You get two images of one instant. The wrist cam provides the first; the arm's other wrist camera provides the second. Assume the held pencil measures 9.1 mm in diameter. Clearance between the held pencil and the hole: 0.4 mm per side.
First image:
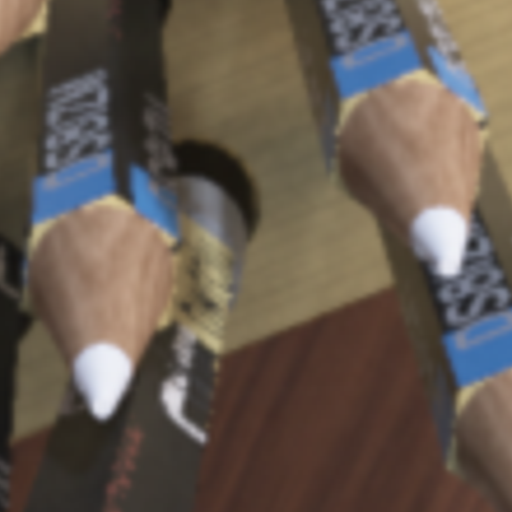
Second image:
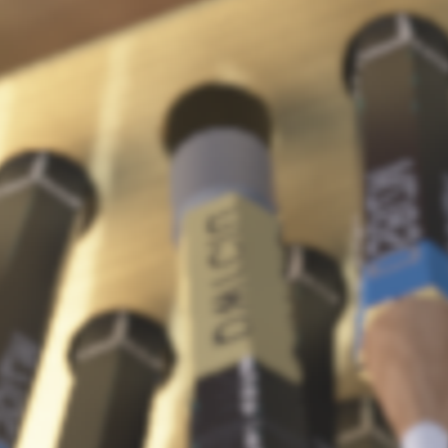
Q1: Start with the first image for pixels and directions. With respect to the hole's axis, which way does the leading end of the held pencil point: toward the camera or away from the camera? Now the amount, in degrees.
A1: away, 8°
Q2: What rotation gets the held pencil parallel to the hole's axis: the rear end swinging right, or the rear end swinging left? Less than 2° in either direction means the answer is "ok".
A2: right
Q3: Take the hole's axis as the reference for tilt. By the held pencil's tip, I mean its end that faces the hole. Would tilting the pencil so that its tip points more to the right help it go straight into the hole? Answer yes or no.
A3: no
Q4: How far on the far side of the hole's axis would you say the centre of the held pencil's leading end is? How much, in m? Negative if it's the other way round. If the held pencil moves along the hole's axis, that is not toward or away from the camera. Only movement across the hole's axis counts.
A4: -0.0004
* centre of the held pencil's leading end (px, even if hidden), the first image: [183, 236]
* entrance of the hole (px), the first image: [188, 206]
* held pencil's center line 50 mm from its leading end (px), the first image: [122, 476]
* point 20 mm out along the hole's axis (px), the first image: [199, 316]
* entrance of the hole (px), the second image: [219, 134]
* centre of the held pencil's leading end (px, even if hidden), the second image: [222, 168]
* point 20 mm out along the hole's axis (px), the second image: [205, 229]
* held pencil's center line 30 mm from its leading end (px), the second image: [240, 374]
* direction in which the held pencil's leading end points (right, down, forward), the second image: [-0.17, -0.48, 0.86]
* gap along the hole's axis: 0.0068 m
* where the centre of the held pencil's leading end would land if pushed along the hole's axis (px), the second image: [226, 138]
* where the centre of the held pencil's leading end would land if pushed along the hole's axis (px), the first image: [180, 201]
